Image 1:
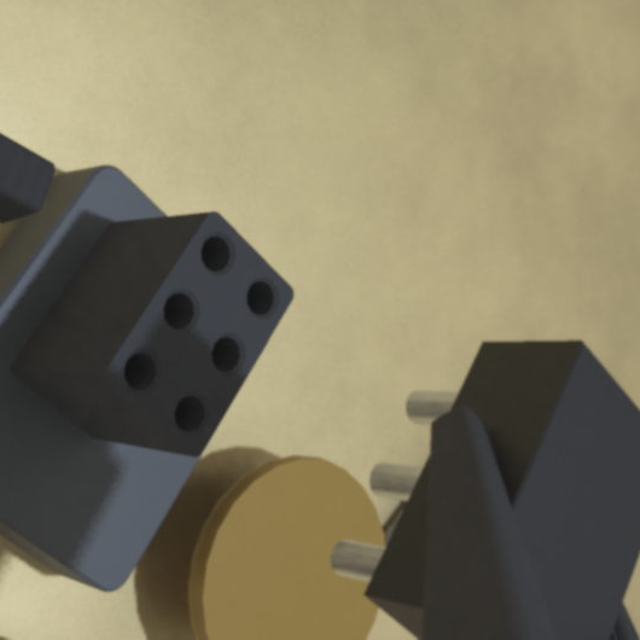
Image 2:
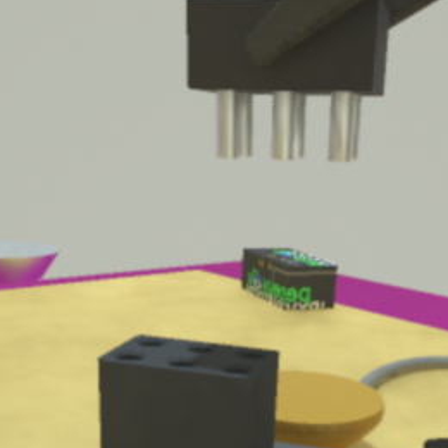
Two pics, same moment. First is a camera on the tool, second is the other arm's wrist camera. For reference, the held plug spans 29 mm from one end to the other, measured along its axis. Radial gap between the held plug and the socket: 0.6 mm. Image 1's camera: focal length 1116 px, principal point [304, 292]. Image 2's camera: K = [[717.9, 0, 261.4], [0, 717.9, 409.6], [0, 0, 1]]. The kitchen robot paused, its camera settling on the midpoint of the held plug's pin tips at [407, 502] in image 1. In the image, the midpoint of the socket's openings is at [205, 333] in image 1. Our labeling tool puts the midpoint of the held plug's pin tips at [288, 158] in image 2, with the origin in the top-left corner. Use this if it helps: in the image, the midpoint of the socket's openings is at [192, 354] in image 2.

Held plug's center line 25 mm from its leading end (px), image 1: [553, 523]
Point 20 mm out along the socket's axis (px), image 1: [282, 336]
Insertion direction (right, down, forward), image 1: [-0.65, 0.01, 0.76]
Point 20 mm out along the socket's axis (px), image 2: [193, 263]
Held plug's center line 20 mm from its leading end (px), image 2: [291, 56]
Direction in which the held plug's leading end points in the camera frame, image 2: [-0.02, 0.93, 0.37]
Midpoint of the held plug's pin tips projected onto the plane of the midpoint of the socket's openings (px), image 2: [276, 342]
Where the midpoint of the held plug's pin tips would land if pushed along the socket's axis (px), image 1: [228, 468]

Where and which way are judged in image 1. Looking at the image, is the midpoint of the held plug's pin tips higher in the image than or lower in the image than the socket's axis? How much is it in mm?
Lower, 21.8 mm

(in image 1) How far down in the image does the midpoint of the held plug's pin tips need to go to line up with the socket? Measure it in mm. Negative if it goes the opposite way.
-21.8

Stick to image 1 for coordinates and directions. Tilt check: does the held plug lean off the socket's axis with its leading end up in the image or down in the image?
Down

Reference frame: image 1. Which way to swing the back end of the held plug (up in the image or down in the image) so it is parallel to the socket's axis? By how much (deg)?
Down, 2 degrees

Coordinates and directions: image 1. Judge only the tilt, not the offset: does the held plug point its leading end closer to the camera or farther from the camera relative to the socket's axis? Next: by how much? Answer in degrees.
Farther, 1 degree

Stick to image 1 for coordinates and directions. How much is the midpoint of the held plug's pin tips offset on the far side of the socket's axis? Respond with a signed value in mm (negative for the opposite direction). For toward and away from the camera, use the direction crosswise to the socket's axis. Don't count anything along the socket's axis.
8.1

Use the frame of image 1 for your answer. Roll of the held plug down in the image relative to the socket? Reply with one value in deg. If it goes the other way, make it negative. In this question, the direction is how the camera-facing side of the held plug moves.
0
